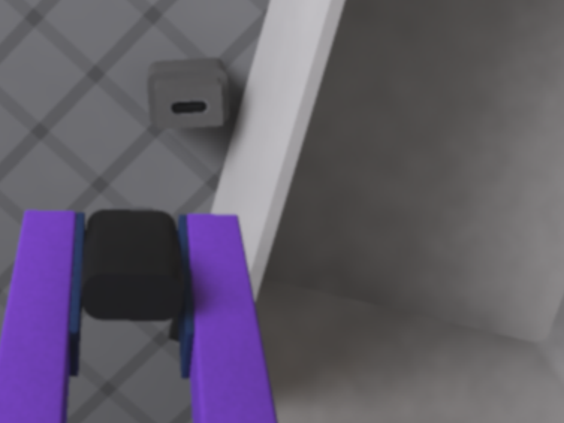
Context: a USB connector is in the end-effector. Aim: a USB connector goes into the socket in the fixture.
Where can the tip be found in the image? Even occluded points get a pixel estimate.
[130, 213]

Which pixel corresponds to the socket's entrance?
[189, 107]

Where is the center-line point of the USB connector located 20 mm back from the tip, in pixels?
[131, 264]

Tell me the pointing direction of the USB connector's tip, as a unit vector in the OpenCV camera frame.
[-0.02, -0.19, 0.98]

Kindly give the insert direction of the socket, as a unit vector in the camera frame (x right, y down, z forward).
[0.02, -0.23, 0.97]

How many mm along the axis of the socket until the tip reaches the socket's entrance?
77.8 mm

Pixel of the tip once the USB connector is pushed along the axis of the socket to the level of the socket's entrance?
[142, 86]

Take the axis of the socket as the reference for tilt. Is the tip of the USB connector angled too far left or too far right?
Too far left

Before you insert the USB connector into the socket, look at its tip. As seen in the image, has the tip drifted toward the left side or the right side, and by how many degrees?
The left side, 2 degrees

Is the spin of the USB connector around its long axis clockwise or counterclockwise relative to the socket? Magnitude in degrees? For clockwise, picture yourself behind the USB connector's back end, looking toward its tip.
6° clockwise

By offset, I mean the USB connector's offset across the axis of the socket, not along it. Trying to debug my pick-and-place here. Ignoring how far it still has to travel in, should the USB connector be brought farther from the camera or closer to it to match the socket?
Farther

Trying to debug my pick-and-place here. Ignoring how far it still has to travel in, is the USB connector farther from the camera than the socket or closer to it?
Closer

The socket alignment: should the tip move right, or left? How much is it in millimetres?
11.3 mm right

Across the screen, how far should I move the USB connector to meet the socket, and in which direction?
11.3 mm to the right

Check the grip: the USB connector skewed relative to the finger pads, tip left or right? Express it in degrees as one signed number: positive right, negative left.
0

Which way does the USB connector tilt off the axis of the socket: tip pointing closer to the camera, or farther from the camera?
Farther

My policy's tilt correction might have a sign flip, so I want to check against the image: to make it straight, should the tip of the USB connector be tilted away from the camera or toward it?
The tip should be tilted toward the camera.
